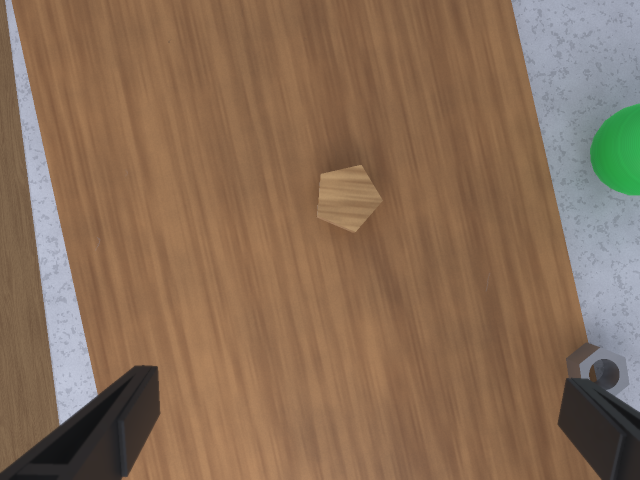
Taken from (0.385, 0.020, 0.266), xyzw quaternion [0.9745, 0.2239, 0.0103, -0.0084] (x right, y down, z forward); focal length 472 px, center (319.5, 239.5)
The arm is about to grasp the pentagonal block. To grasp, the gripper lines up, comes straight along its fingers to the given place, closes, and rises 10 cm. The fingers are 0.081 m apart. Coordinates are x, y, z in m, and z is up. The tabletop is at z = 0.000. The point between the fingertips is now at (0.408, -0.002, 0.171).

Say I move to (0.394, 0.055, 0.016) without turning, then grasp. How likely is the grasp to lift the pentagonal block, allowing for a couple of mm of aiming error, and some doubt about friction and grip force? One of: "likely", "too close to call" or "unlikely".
too close to call
